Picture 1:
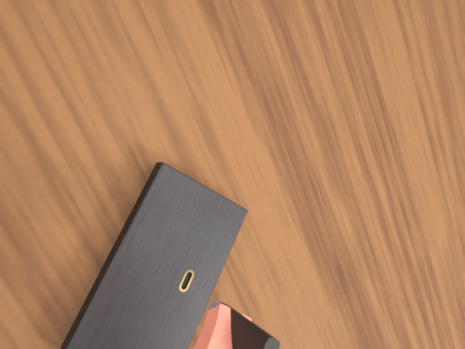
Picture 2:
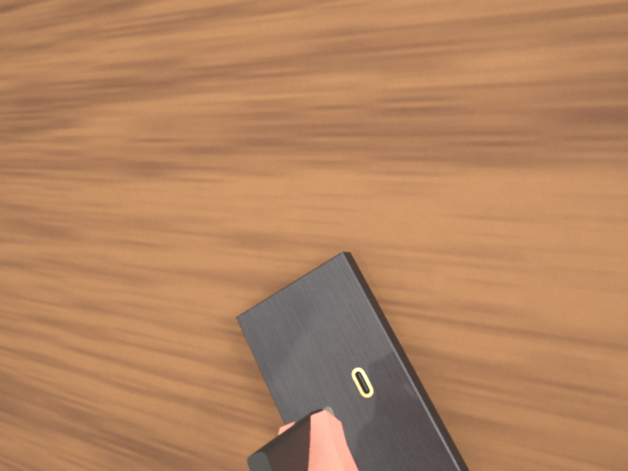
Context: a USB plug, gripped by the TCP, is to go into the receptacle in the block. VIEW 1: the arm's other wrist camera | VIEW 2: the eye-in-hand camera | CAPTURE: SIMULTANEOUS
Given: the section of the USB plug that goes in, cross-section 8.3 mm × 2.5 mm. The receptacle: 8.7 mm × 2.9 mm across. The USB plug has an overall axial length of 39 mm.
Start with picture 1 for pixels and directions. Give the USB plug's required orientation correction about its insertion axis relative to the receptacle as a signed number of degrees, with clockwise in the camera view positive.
-4°
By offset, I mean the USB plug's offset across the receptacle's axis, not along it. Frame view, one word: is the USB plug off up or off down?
down
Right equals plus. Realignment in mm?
2.9 mm
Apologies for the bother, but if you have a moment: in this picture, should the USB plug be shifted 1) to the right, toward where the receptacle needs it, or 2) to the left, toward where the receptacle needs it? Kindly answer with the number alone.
1
